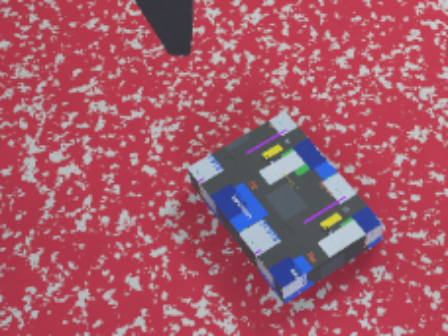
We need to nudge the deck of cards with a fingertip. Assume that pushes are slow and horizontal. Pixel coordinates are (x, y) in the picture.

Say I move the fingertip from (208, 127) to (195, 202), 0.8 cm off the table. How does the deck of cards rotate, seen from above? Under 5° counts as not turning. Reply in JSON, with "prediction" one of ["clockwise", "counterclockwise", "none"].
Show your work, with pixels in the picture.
In the picture, it goes mostly down.
The center of mass is at (284, 204).
The push's line passes left of the center of mass.
Pushing down, left of the center of mass, turns it counterclockwise.
Answer: {"prediction": "counterclockwise"}
